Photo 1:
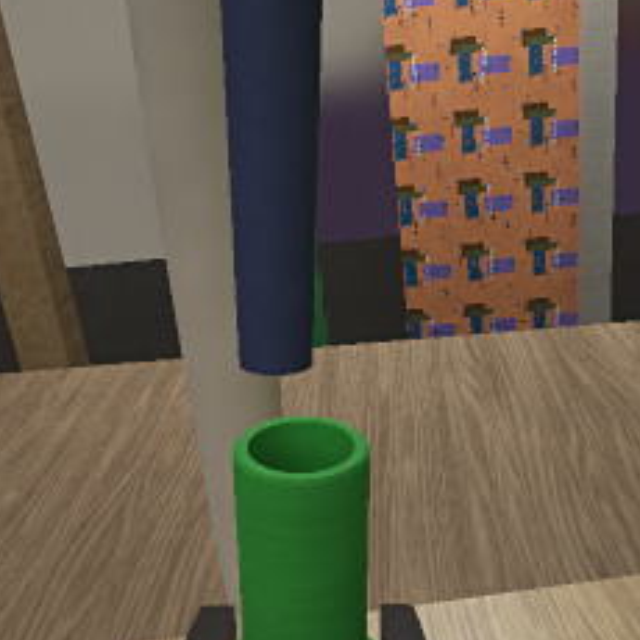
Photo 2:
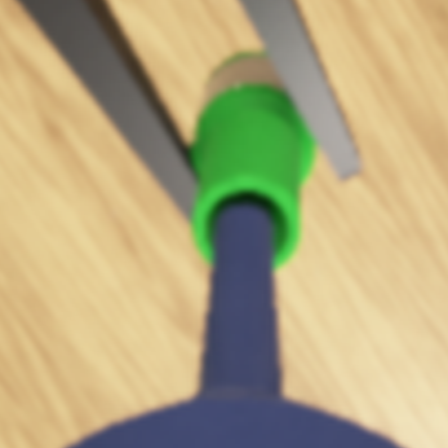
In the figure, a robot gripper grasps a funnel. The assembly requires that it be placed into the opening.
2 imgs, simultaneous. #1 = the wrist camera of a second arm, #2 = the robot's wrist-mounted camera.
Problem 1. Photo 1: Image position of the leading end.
[275, 363]

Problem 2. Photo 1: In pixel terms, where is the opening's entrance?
[301, 445]

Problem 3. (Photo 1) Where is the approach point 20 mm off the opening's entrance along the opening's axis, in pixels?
[297, 250]

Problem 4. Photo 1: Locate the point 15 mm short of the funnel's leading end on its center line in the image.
[273, 195]

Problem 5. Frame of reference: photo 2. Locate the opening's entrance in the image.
[246, 229]

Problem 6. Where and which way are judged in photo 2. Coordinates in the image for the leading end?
[243, 231]

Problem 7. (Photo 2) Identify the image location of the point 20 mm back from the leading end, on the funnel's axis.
[241, 326]

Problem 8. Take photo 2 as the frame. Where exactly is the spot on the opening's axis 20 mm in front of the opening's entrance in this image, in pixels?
[240, 303]

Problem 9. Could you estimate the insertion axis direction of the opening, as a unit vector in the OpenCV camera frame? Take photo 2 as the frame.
[0.02, -0.26, 0.97]

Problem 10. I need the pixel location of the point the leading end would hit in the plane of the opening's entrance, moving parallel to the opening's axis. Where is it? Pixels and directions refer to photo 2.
[246, 196]

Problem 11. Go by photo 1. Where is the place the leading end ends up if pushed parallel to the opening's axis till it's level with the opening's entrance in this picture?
[279, 465]

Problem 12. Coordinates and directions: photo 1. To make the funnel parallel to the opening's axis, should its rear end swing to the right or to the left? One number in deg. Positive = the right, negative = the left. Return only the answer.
-1.0

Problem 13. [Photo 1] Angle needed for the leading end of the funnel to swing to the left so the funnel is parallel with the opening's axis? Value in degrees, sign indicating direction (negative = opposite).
-1.0

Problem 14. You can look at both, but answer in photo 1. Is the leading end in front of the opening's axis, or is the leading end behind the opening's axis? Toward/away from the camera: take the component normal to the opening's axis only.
in front

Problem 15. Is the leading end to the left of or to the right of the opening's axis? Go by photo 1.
left

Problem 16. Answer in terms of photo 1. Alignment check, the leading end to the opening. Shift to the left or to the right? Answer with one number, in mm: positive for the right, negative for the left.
2.2

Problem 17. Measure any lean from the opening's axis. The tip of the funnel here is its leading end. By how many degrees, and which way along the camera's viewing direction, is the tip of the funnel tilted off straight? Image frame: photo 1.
5.1° toward the camera
